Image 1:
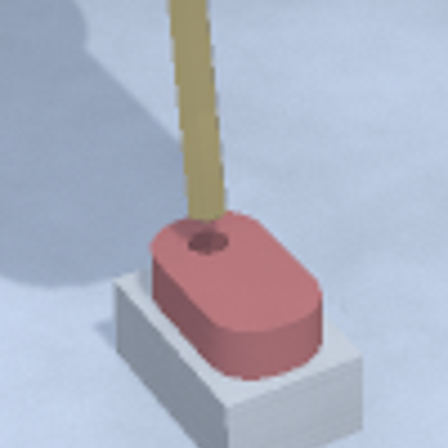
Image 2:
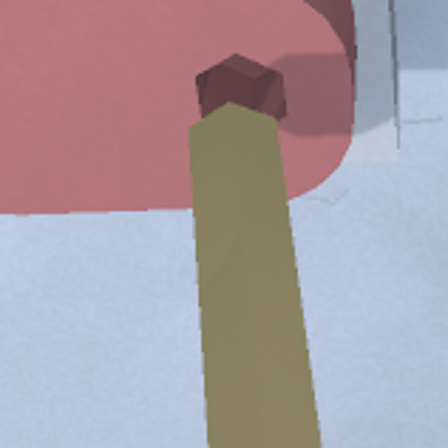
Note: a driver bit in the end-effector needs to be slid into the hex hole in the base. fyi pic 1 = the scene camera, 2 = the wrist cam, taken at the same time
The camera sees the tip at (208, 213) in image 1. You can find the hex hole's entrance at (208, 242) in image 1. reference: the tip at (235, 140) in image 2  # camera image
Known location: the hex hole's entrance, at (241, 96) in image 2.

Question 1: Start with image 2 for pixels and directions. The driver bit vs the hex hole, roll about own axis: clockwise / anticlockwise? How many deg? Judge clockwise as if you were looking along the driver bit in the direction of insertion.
Anticlockwise, 1 degree
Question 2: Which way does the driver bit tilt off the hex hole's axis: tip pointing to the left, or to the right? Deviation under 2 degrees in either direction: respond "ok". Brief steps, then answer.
Tip at (235, 140)
30 mm back along its center line: (259, 380)
If it were straight, that would be at (202, 385)
The difference has a component of 56.0 px to the right
At about 15.04 px/mm, that's 56.0 / 15.04 = 3.7 mm
Its rear end leans asin(3.7 / 30) = 7° that way, so its tip points to the left
Answer: Left
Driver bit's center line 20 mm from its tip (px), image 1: (199, 119)
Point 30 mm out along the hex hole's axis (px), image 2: (211, 321)
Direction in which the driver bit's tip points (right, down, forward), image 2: [-0.21, -0.62, 0.76]
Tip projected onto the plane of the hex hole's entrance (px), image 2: (241, 96)
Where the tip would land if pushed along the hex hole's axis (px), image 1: (208, 242)
